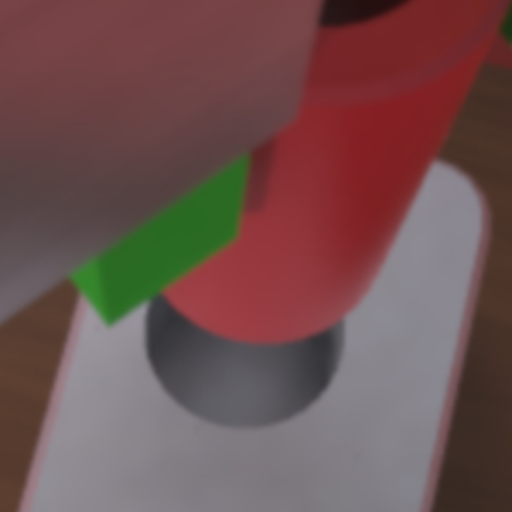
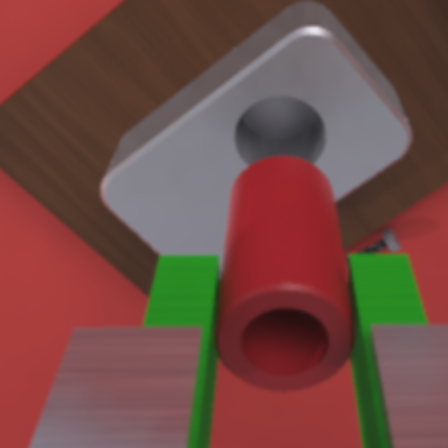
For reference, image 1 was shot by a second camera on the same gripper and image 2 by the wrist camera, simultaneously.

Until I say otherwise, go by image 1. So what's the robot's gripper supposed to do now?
It's lined up and straight, so guide it straight in.
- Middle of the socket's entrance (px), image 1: [244, 331]
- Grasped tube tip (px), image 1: [264, 224]
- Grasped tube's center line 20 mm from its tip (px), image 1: [281, 134]
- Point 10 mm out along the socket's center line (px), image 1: [249, 307]
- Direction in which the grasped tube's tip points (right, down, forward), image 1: [0.02, 0.18, 0.98]
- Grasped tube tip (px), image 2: [281, 201]
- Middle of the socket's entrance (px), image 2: [280, 137]
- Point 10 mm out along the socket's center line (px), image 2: [280, 152]
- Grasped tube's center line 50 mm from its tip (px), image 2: [285, 342]
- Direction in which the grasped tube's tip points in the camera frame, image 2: [-0.02, -0.38, 0.93]
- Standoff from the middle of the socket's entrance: 36.6 mm
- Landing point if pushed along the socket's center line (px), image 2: [280, 137]
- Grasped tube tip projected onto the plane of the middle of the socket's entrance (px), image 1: [243, 331]
